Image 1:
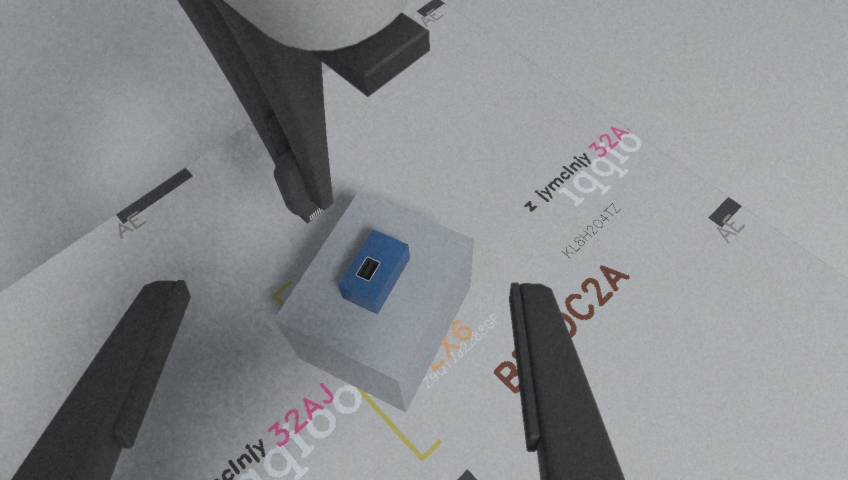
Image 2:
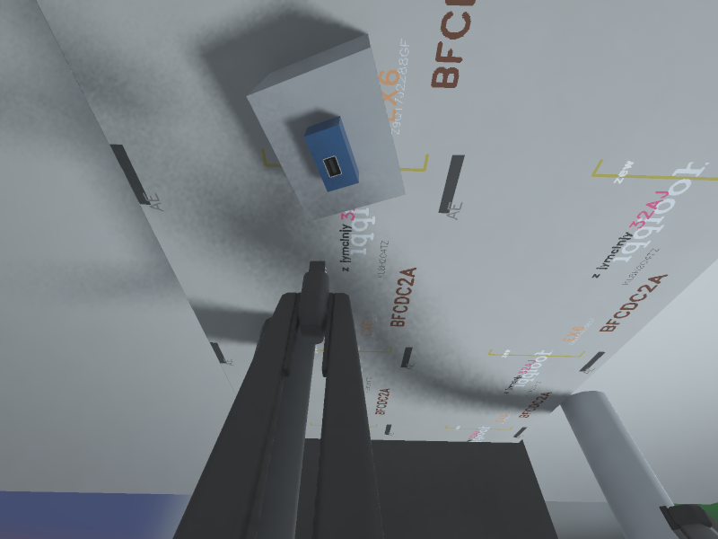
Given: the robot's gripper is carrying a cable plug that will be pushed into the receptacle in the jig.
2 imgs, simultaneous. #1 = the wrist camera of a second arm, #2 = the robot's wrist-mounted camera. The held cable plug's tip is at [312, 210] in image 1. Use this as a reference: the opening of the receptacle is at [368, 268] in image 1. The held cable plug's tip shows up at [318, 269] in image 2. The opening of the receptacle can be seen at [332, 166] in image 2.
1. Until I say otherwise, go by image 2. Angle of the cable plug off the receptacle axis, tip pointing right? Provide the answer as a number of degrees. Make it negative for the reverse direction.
-2

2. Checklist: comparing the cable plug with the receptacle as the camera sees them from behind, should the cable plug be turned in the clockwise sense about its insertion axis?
No

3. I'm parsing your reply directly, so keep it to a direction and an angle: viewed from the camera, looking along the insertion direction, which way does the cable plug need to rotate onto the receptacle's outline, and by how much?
counterclockwise 18°

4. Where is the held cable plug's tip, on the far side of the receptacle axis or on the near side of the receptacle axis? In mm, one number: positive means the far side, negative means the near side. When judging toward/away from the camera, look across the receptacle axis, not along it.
+16.6

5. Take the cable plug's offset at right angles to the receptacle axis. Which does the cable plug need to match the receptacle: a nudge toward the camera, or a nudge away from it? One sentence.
It needs a nudge toward the camera.
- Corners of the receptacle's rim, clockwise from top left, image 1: [367, 257], [379, 262], [368, 280], [356, 275]
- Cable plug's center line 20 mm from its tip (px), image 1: [302, 182]
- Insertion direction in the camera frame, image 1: [0.03, 0.49, 0.87]
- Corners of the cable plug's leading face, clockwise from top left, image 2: [310, 260], [325, 260], [326, 277], [312, 278]
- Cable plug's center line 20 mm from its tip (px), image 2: [315, 302]
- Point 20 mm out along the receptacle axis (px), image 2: [330, 182]
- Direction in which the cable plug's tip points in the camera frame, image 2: [-0.02, -0.68, 0.74]
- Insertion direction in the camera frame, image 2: [0.01, -0.68, 0.74]
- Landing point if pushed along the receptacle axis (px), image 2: [329, 191]
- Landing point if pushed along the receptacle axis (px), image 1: [340, 287]

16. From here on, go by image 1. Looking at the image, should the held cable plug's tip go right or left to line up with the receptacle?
Right

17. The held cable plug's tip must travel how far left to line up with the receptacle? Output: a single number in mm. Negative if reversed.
-15.8
